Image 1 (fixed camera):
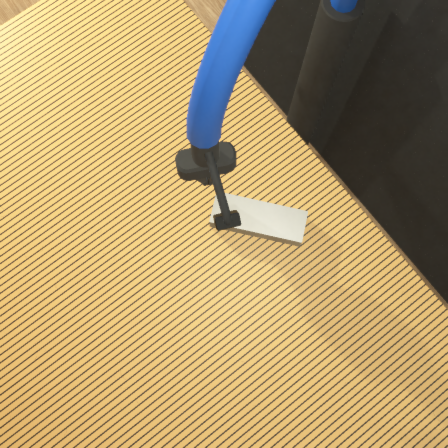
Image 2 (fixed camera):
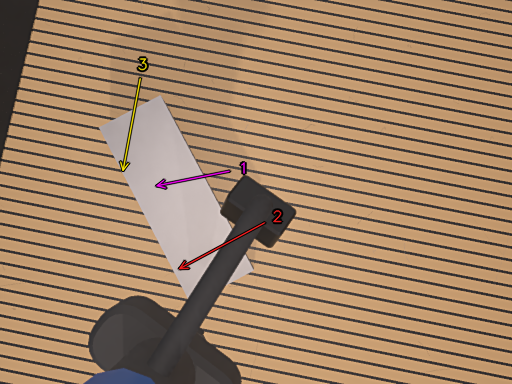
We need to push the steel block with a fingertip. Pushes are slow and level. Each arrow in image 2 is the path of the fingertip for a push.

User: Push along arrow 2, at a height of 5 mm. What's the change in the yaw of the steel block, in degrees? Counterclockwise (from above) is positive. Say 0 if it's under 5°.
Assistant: -41
